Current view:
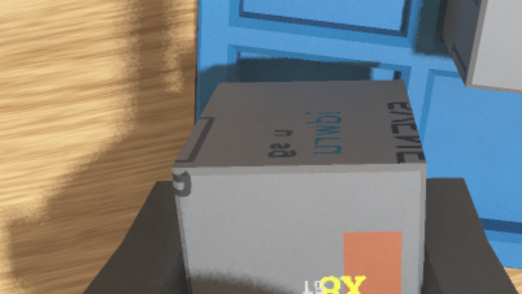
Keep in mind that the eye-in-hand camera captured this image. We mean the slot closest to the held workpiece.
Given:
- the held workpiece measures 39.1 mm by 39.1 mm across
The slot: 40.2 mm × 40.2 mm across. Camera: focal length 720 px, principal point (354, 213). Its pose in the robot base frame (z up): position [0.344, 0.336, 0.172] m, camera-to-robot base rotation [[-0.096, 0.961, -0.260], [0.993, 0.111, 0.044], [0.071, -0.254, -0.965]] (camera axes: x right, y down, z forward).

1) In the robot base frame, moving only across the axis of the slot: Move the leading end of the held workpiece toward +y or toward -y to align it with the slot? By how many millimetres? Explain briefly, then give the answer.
Move to the right ≈ -1.8 mm, along [0.05, 1.00, -0.04]
Move away from the viewer ≈ 2.7 mm, along [0.75, -0.06, -0.65]
y: -1.8 × 1.0 + 2.7 × -0.06 = -2.0 mm
=> -y, 2.0 mm
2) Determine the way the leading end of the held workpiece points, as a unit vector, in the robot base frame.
[-0.65, -0.02, -0.76]
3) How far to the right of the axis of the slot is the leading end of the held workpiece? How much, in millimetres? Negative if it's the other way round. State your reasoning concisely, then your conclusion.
Leading end at (315, 165), slot at (311, 141)
Gap along the axis ≈ 21.4 mm
Pushed straight in, it lands at (320, 133)
Its miss has a component of 7.1 px to the right
Scale that way ≈ 3.98 px/mm
Offset = 7.1 / 3.98 = 1.8 mm
=> 1.8
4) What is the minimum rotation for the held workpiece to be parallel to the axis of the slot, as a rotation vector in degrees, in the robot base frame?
[1, 0, -1]
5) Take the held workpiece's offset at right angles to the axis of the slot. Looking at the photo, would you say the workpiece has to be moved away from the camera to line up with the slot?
Yes
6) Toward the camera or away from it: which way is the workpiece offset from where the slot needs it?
Toward
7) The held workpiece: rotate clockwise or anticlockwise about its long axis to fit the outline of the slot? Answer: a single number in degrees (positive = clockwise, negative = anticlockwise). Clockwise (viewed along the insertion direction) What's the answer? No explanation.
8
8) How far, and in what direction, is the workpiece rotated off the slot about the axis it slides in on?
8 degrees counterclockwise
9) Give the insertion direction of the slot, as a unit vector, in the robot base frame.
[-0.65, 0.00, -0.76]
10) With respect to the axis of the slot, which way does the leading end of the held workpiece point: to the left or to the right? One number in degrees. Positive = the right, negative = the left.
-1
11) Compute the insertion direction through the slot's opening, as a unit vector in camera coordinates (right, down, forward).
[0.01, -0.44, 0.90]
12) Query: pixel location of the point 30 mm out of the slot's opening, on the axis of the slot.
(302, 190)
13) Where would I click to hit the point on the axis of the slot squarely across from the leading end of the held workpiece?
(305, 174)
